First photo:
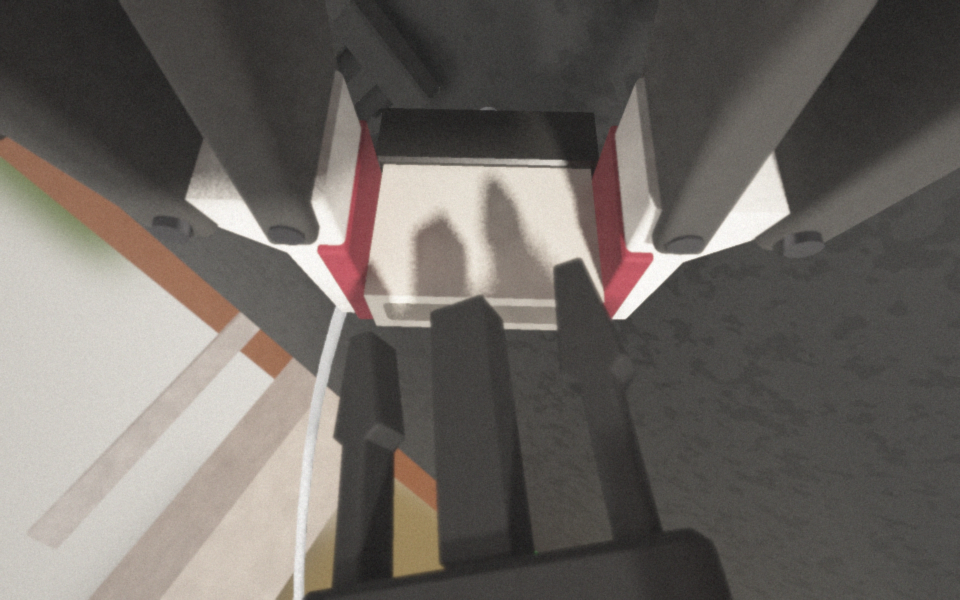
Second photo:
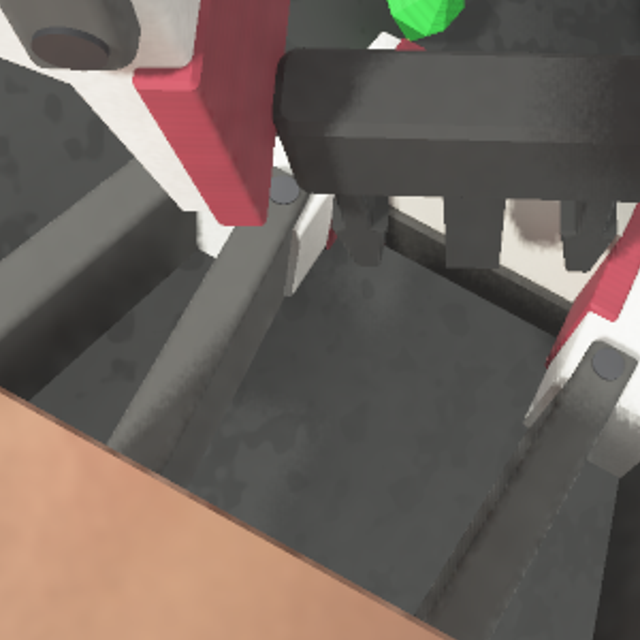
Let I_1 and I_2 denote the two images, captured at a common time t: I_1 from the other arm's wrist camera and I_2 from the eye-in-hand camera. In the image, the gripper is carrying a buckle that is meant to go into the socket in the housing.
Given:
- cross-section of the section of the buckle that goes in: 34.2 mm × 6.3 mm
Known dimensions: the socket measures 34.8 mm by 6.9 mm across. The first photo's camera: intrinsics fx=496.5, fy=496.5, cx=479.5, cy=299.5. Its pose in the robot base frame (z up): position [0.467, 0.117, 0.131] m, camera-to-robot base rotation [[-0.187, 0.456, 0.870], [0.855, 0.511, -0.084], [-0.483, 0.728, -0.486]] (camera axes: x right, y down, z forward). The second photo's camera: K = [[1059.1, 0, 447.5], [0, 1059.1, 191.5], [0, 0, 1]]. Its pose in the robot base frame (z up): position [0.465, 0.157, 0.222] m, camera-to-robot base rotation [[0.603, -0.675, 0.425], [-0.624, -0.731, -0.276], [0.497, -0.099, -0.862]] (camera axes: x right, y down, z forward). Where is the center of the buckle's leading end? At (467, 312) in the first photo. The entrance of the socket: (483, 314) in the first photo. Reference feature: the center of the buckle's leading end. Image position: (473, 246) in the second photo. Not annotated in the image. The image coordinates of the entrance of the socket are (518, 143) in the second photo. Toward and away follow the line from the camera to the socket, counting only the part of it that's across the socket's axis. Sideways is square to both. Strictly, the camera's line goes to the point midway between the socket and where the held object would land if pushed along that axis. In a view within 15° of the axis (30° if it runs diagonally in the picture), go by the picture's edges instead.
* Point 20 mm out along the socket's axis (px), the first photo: (480, 427)
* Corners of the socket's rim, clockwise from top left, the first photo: (381, 302), (585, 307), (578, 324), (388, 320)
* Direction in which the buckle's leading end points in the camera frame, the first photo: [-0.09, -0.81, 0.58]
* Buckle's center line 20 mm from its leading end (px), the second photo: (474, 188)
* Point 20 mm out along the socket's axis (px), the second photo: (548, 73)
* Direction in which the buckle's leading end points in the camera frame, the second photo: [0.01, 0.38, 0.93]
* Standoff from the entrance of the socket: 11.9 mm
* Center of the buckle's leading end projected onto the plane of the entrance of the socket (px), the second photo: (459, 278)
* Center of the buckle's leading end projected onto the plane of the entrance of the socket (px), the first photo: (470, 233)

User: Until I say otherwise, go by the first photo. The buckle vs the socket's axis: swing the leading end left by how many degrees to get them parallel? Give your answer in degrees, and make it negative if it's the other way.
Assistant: -6.3

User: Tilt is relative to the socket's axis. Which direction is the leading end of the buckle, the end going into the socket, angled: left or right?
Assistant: left

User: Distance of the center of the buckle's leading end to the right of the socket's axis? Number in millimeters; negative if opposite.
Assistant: -2.4

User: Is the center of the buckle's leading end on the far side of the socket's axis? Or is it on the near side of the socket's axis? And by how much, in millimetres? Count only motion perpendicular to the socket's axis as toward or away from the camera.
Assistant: 24.2 mm to the near side

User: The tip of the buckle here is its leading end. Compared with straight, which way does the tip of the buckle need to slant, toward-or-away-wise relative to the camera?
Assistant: Toward the camera

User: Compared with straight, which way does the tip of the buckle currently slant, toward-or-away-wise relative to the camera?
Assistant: Away from the camera

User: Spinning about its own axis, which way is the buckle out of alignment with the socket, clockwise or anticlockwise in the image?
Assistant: It's out anticlockwise.

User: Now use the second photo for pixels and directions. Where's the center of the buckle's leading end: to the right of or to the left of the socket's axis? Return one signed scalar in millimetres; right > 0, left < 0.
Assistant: 0.0
